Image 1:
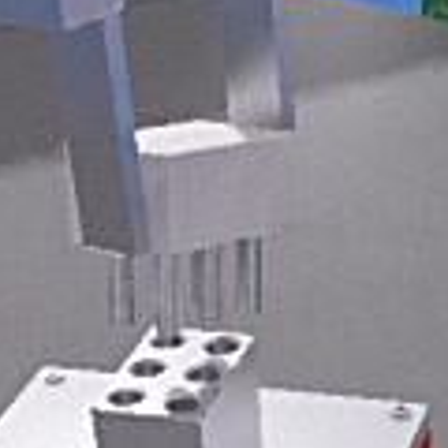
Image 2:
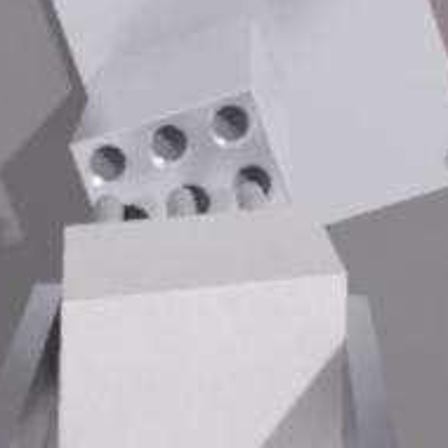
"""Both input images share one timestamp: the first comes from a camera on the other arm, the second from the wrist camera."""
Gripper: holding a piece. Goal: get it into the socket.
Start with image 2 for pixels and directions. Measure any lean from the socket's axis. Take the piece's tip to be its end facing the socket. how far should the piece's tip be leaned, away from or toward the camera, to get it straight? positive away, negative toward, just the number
-7°
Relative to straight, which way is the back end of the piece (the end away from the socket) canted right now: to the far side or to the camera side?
Camera side
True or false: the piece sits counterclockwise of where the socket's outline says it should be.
False.
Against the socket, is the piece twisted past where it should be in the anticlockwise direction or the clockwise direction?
clockwise
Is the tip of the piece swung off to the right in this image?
No.
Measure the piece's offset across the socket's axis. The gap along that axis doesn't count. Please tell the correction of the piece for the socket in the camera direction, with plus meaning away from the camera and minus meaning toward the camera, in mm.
-3.2 mm
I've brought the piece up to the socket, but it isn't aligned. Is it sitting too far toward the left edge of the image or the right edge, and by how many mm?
The right edge, 1.6 mm
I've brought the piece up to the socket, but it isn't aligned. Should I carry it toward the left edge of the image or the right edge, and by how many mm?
The left edge, 1.6 mm
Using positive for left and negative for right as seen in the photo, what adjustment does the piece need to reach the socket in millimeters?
+1.6 mm
